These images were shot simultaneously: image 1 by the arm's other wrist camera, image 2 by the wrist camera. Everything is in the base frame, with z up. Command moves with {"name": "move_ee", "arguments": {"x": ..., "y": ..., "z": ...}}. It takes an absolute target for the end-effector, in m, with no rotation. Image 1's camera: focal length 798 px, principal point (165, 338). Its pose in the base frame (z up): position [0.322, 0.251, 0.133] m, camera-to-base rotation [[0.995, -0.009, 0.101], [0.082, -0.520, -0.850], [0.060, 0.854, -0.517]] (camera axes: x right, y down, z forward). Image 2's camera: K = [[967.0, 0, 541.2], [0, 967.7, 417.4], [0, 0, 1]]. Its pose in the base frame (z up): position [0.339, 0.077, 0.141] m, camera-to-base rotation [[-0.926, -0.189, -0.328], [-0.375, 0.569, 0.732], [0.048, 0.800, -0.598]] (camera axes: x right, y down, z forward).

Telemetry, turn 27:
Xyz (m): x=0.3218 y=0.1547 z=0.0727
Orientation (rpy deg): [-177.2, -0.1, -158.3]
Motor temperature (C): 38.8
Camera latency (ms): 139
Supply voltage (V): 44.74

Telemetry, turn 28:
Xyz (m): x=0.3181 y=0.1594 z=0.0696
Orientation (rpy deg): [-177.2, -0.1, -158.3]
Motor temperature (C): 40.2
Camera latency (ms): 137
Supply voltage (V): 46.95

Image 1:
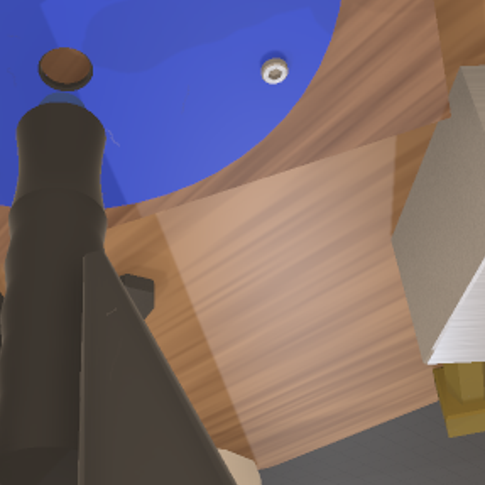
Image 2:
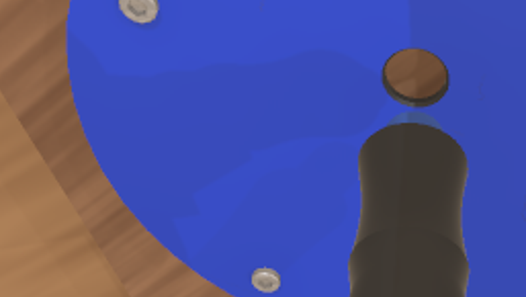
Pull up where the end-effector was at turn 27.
x=0.3218 y=0.1547 z=0.0727

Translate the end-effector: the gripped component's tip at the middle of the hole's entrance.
{"name": "move_ee", "arguments": {"x": 0.3186, "y": 0.1584, "z": 0.0585}}

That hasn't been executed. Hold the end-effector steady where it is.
{"name": "move_ee", "arguments": {"x": 0.3181, "y": 0.1594, "z": 0.0696}}
